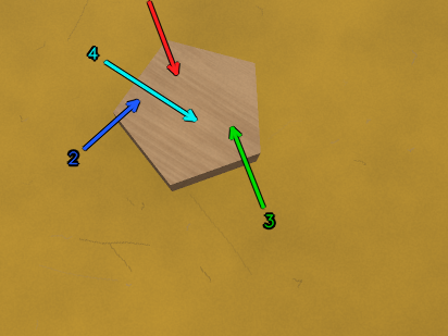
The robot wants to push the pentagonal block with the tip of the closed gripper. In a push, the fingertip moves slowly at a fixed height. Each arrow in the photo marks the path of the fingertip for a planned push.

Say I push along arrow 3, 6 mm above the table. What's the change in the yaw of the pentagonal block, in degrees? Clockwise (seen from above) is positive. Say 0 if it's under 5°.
-24
